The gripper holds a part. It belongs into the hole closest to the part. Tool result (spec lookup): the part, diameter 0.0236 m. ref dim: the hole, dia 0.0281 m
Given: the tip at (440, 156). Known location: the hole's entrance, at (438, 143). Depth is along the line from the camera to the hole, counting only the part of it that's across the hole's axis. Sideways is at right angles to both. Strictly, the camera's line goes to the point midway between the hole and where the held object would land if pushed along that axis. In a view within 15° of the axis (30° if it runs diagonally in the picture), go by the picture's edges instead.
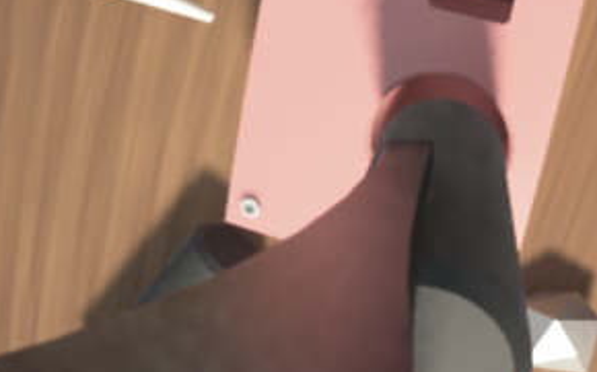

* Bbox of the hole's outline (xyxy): [369, 75, 508, 209]
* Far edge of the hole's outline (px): (406, 200)
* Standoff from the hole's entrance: 9.0 mm
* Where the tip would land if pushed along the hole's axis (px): (447, 143)
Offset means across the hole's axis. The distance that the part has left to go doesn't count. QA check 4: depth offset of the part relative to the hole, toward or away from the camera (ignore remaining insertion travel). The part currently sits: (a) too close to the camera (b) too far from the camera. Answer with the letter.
a
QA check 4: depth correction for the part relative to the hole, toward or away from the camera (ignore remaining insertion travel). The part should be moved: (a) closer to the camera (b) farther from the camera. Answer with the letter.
b
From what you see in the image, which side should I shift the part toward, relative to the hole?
The left
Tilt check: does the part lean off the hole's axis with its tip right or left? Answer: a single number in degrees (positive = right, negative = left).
-6
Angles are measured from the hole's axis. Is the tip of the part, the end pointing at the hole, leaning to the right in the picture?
No
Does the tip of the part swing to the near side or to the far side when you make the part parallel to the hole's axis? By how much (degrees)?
Near side, 4°
